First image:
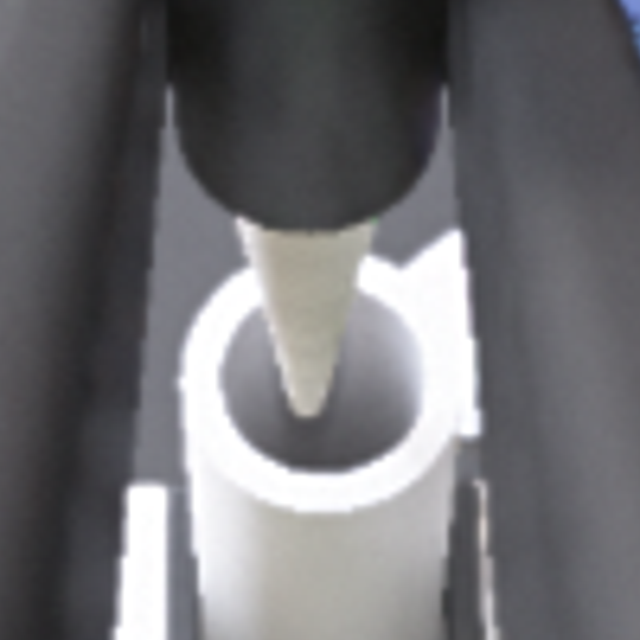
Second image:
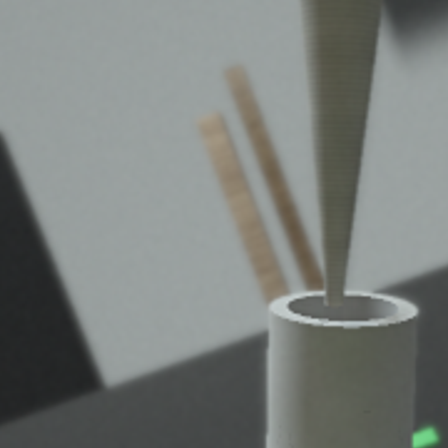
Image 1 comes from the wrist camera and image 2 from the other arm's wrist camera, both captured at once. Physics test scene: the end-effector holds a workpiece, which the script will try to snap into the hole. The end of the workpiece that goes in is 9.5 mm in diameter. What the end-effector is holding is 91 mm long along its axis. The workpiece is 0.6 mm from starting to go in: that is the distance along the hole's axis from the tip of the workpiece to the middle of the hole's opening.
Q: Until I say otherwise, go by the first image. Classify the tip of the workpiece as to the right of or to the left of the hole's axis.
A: Left

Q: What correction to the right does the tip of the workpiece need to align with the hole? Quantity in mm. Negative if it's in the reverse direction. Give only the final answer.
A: 1

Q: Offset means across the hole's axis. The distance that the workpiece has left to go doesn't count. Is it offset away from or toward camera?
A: Toward

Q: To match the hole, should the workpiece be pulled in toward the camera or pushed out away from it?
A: Pushed out

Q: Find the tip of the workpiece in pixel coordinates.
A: (307, 400)

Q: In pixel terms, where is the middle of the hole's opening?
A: (323, 377)

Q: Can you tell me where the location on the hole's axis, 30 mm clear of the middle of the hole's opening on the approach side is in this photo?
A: (325, 143)

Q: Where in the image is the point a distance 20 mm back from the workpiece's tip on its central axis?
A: (307, 252)

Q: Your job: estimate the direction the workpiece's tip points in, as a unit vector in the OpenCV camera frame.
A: [0.00, 0.54, 0.84]

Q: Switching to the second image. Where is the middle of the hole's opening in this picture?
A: (343, 306)

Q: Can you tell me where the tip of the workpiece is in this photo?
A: (334, 304)

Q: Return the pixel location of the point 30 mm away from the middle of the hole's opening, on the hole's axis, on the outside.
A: (349, 31)

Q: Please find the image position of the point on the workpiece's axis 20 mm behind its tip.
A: (338, 119)

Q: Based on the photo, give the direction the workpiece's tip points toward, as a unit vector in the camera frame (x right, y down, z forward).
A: [-0.02, 1.00, 0.09]

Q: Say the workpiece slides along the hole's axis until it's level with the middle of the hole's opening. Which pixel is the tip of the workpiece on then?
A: (333, 310)

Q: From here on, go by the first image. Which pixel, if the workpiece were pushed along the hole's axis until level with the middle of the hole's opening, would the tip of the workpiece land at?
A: (307, 404)

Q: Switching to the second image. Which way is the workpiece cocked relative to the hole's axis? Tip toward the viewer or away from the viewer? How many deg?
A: 0°
